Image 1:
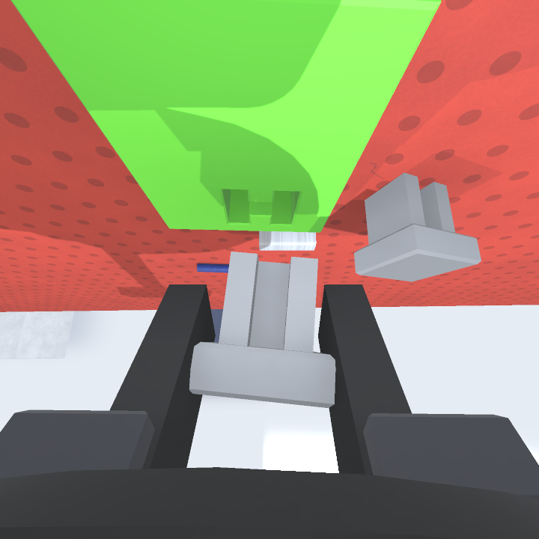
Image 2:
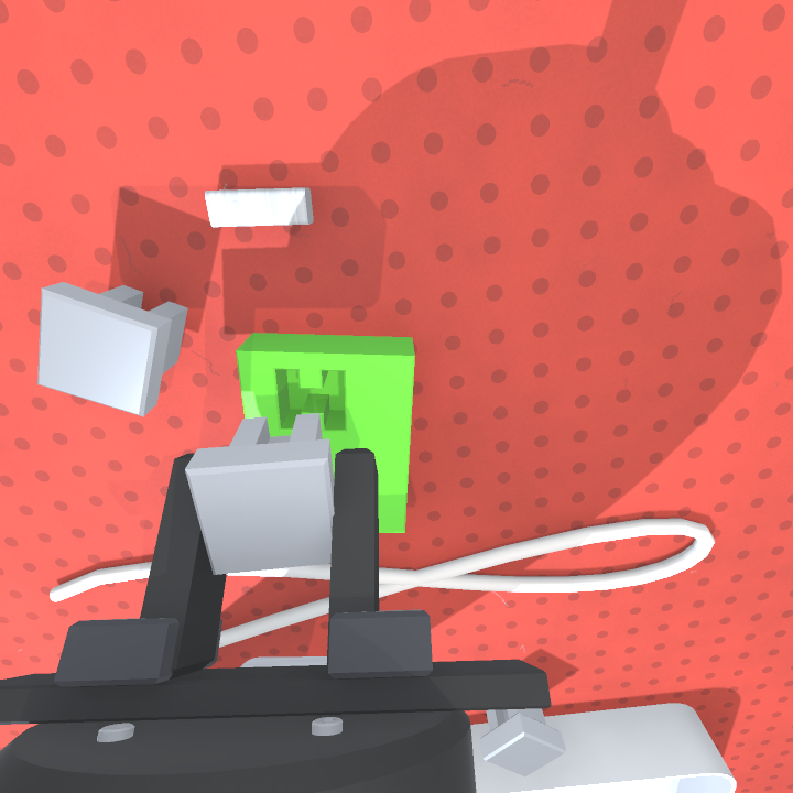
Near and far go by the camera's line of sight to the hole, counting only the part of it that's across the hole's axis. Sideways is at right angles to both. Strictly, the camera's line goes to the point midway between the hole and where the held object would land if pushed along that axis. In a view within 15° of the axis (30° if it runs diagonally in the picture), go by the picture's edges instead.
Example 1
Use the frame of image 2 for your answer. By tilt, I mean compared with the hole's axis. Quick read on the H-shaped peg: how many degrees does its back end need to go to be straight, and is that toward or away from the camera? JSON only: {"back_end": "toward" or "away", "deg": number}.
{"back_end": "away", "deg": 4}
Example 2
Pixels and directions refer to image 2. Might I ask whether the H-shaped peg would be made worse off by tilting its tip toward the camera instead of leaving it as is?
No
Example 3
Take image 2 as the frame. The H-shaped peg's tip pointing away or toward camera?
away
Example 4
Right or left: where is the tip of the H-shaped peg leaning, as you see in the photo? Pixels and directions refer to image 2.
left
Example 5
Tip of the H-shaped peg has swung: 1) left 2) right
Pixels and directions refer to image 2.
1
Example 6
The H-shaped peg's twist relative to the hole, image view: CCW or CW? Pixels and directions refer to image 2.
CCW
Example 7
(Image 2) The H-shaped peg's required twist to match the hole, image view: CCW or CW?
CW
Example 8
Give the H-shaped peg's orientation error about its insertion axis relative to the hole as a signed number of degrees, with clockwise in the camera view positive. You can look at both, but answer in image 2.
-4°
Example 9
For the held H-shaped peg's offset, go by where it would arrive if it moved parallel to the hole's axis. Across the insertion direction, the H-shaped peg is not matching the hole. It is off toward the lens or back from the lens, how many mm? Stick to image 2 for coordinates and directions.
Back from the lens, 6.2 mm.
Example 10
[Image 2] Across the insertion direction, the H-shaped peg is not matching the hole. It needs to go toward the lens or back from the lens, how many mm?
Toward the lens, 6.2 mm.
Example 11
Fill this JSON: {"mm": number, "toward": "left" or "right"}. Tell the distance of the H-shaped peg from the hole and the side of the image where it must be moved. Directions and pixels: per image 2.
{"mm": 1.9, "toward": "right"}
